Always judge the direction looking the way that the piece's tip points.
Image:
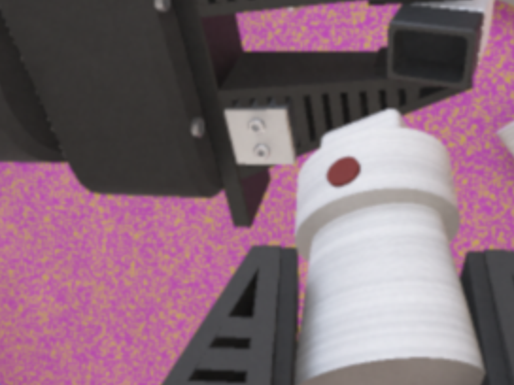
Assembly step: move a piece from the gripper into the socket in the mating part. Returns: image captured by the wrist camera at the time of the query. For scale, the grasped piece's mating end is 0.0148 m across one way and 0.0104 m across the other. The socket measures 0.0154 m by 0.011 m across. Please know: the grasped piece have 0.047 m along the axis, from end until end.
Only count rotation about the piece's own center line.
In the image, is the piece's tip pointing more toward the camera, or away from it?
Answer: Away
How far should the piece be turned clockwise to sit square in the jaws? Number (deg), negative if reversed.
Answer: 28
